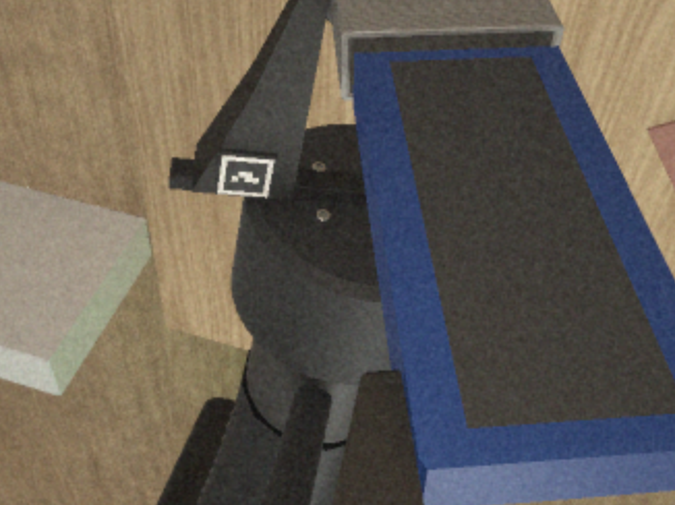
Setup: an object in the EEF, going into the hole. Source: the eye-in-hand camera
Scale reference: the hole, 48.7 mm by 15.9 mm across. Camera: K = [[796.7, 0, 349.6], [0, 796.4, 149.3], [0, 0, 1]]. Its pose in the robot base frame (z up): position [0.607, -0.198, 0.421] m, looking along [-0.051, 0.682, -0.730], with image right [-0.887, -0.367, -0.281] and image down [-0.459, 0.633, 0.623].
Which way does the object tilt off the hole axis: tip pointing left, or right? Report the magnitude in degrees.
0°
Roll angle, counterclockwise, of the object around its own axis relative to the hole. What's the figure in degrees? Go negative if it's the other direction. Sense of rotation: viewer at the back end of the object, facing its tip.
0
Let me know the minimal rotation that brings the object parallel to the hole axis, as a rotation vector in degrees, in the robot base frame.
[0, 0, 0]
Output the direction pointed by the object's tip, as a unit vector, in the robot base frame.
[0.34, 0.12, -0.93]
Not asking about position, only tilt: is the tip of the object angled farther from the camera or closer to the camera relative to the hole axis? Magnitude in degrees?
0°
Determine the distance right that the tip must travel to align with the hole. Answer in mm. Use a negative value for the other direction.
0.0
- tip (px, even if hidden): (453,73)
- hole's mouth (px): (450,64)
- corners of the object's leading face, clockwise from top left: (358,54), (551,47), (541,90), (357,98)
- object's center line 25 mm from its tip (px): (474,141)
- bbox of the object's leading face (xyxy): [357, 47, 551, 98]
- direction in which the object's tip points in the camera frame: [-0.09, -0.66, 0.74]
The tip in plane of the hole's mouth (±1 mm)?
no
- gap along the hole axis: 3.5 mm
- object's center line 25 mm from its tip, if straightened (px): (474,141)
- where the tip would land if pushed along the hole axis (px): (450,64)
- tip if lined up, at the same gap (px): (453,73)
